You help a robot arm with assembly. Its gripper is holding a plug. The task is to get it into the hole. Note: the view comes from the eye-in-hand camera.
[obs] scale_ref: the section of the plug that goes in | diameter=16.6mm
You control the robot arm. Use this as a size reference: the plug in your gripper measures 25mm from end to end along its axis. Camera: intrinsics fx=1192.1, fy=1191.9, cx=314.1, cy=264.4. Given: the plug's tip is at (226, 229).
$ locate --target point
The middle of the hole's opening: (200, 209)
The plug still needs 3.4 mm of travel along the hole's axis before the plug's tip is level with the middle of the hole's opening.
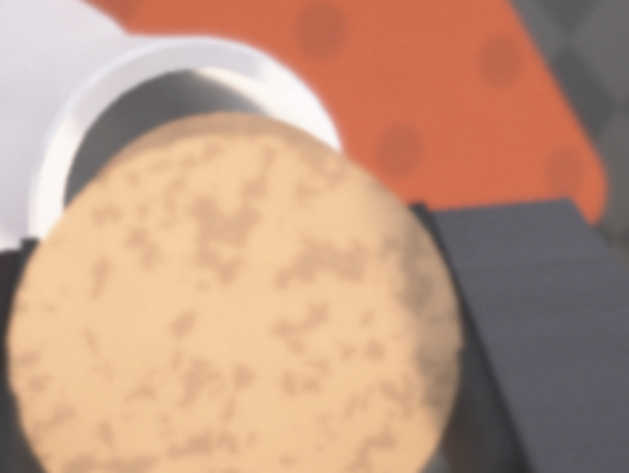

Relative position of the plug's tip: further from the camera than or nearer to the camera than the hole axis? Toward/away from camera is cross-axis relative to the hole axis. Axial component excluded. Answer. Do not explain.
Further
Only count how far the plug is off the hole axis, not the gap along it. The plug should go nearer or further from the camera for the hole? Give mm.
Nearer, 0.7 mm.
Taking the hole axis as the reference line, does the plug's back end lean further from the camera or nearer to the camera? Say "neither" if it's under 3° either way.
Nearer
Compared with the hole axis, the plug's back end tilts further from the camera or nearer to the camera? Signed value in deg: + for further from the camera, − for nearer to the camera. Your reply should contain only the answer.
-18
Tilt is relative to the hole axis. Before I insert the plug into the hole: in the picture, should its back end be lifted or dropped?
Lifted
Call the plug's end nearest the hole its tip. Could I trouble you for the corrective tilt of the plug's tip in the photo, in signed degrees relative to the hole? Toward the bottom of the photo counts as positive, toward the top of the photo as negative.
+10°
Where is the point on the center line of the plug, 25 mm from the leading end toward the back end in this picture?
(238, 357)
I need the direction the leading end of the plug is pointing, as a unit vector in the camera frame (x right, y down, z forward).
[-0.09, -0.23, 0.97]
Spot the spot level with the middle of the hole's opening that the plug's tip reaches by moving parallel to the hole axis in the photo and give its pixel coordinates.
(206, 221)
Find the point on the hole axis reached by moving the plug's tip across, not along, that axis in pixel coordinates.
(220, 217)
